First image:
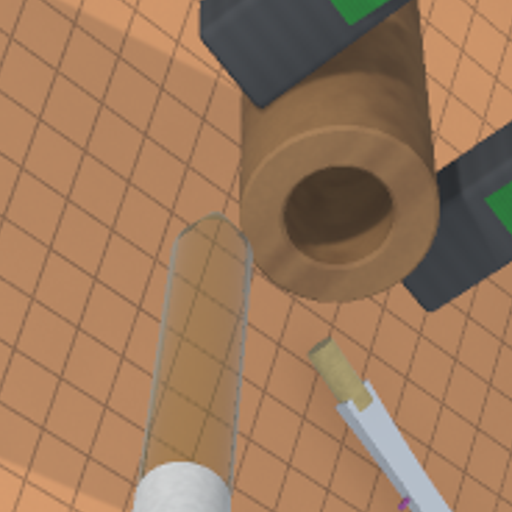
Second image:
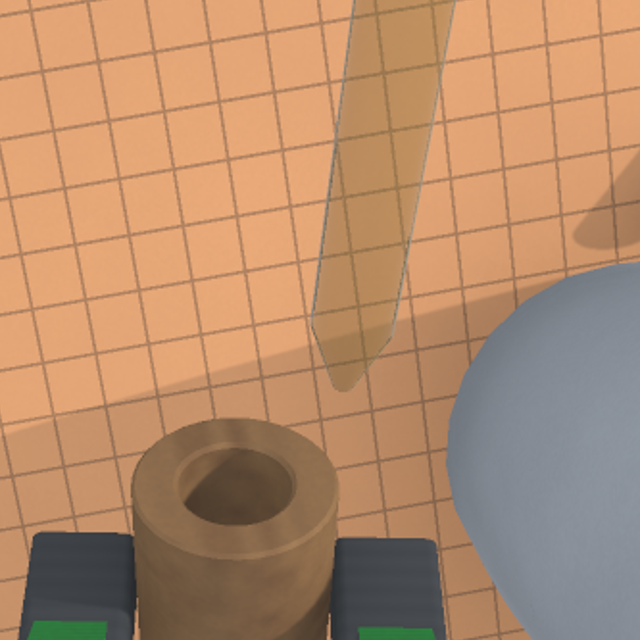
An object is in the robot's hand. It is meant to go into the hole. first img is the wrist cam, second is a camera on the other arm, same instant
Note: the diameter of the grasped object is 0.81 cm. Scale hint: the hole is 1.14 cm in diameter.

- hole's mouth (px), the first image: (339, 218)
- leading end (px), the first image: (216, 220)
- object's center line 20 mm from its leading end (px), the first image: (203, 325)
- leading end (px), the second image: (342, 385)
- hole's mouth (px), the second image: (235, 482)
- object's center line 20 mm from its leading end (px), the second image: (371, 208)
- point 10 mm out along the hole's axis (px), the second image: (236, 403)
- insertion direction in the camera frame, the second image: [0.00, 0.67, 0.74]
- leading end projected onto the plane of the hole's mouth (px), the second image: (338, 432)
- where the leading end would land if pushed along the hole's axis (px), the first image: (217, 189)
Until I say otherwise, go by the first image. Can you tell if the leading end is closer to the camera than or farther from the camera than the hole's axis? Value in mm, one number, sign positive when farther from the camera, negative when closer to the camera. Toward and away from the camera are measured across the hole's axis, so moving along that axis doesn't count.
-3.8
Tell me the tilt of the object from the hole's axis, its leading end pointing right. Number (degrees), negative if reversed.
2
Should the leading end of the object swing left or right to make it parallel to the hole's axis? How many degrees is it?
2° left
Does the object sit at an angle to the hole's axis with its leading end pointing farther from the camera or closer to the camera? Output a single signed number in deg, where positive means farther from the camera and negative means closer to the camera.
3
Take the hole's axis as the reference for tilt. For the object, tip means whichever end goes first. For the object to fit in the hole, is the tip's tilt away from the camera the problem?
Yes
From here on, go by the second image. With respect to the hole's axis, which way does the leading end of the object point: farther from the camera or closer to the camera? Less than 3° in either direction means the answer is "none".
none
